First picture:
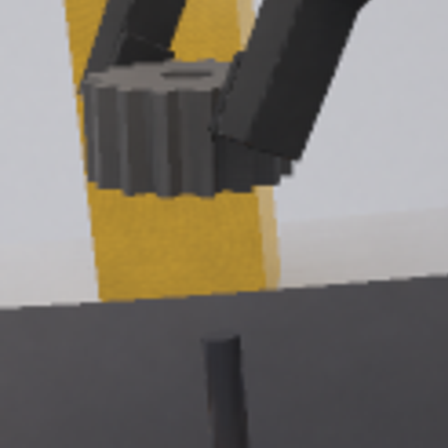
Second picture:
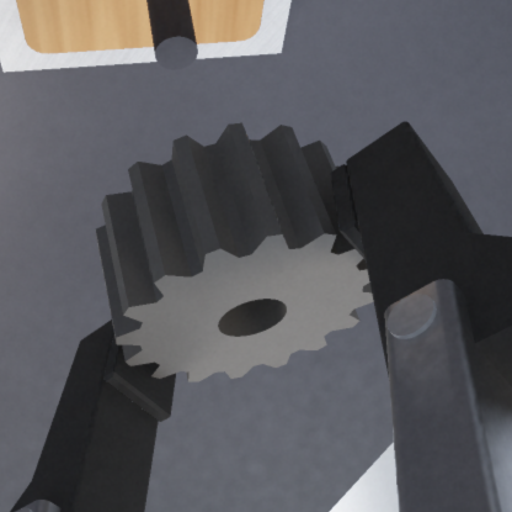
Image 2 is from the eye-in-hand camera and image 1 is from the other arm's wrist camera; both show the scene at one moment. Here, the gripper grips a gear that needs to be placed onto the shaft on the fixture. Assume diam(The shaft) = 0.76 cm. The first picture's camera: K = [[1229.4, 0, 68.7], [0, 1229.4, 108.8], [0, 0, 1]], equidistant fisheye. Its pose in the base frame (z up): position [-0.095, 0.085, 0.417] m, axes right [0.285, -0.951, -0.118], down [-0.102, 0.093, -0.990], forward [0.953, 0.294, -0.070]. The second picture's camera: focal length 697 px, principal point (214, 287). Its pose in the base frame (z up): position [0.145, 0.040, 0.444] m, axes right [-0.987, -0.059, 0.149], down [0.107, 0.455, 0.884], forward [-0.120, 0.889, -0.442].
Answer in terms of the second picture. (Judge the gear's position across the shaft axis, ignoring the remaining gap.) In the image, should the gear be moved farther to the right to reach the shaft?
No

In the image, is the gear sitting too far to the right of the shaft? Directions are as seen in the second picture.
Yes

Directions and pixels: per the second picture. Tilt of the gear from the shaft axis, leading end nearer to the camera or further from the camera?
further

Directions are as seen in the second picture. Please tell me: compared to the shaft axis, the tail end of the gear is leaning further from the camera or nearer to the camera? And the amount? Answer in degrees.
5° nearer

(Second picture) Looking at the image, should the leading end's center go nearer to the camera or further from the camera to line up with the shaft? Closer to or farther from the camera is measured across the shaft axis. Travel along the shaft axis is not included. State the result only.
nearer

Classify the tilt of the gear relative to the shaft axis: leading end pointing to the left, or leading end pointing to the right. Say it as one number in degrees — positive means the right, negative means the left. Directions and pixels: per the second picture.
-5

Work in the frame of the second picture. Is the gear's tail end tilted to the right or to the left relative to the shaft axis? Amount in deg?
5° right
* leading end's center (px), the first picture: (190, 173)
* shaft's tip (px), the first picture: (220, 335)
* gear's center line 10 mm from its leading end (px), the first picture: (188, 121)
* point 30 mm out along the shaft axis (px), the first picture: (204, 184)
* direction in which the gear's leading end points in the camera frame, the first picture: [0.05, 0.98, 0.18]
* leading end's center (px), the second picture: (221, 215)
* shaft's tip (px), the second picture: (176, 53)
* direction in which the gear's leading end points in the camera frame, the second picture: [-0.23, -0.83, 0.51]
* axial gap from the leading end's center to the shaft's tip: 32.7 mm
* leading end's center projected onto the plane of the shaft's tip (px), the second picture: (192, 60)
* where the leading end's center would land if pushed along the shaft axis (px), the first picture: (208, 340)

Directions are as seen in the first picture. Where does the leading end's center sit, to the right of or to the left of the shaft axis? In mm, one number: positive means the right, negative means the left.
-2.5
